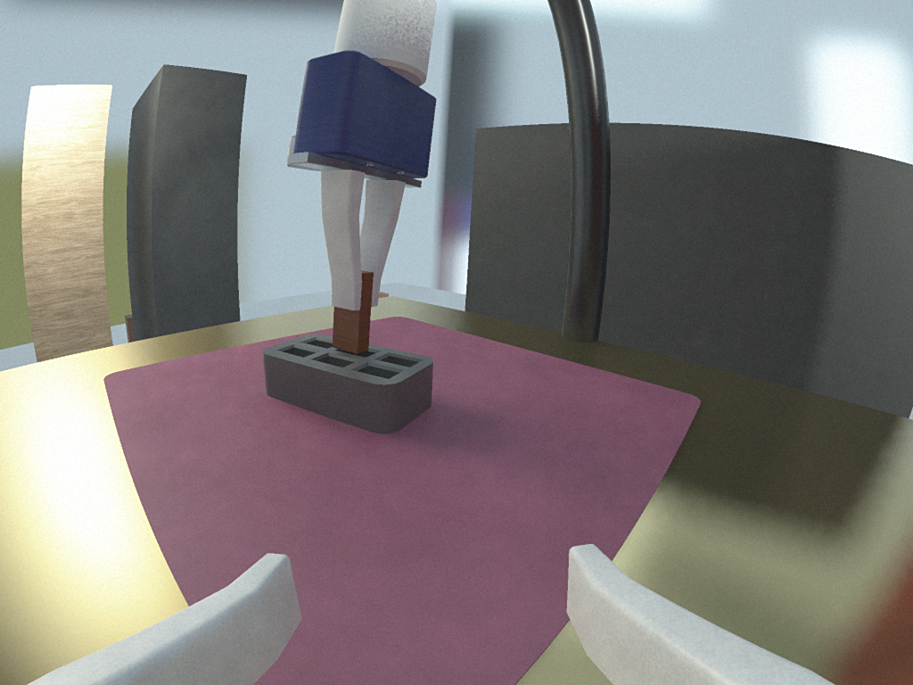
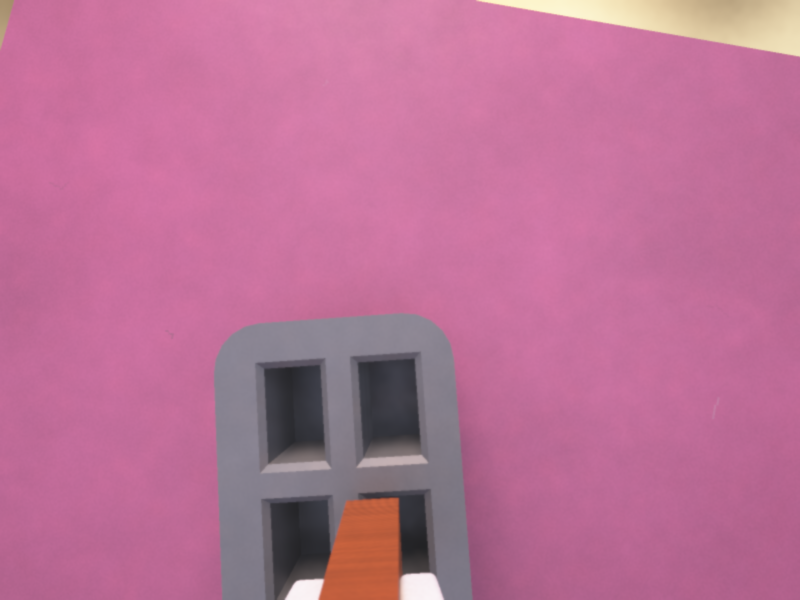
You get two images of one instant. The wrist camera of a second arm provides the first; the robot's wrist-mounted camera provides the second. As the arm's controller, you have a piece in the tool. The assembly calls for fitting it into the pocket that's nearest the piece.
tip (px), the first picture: (350, 349)
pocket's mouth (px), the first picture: (357, 350)
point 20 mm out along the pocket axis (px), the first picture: (357, 322)
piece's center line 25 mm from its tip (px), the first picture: (352, 312)
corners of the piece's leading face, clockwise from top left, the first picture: (332, 347), (343, 343), (368, 350), (357, 354)
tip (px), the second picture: (374, 544)
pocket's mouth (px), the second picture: (398, 548)
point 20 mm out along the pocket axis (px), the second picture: (394, 591)
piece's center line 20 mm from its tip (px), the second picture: (370, 590)
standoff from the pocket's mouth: 2 mm
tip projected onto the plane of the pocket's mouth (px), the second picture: (375, 541)
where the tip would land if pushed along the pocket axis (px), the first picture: (350, 351)
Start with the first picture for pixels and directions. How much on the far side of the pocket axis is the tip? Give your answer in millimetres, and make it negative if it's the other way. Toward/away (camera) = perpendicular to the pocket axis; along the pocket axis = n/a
-3
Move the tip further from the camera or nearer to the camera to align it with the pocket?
further
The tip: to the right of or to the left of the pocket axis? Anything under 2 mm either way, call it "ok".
left
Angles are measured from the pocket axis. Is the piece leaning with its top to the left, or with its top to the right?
Top to the right
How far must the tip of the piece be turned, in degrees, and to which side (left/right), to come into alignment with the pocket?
3 degrees, right
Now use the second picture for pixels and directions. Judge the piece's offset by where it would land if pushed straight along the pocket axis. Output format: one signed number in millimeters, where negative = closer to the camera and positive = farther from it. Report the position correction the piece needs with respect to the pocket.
1
